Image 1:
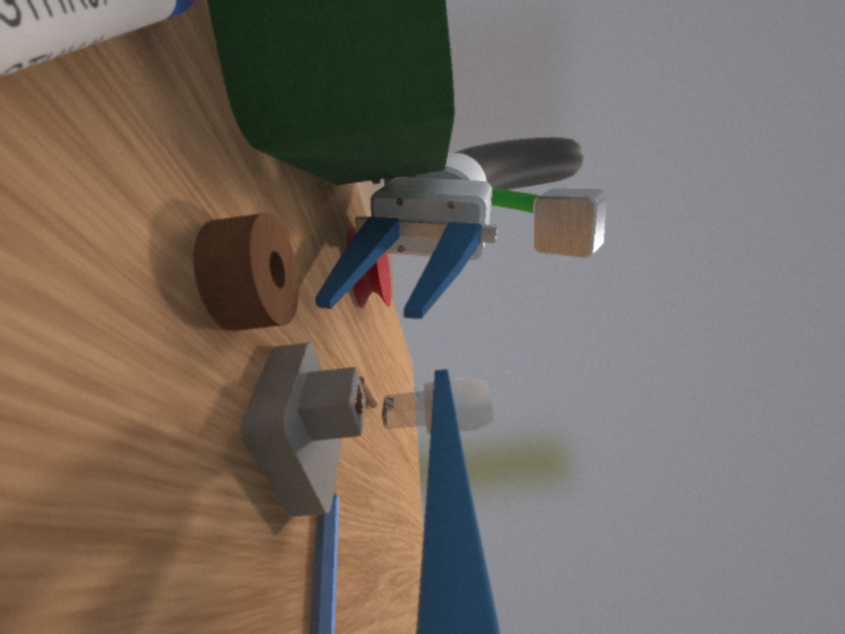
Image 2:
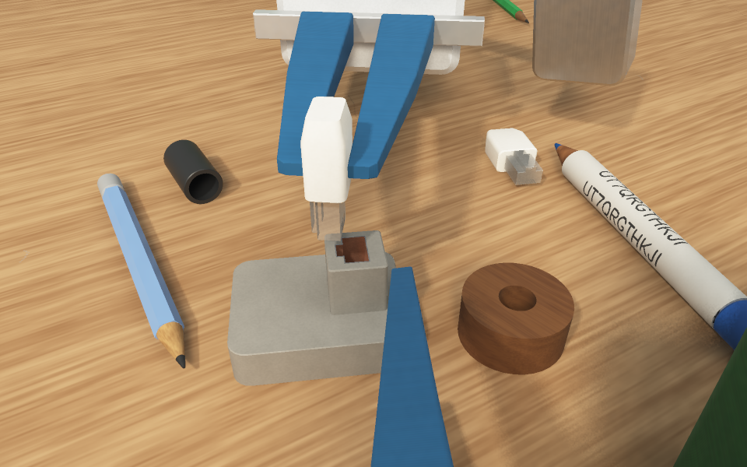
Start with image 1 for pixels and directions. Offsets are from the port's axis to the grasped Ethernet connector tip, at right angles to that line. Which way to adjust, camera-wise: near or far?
Near.

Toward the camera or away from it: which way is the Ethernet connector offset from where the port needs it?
Away

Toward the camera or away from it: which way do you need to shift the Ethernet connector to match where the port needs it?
Toward

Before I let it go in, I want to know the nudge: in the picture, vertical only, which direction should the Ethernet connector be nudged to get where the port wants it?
Up

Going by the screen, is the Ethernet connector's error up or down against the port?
The error is down on the screen.

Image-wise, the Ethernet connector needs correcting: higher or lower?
Higher
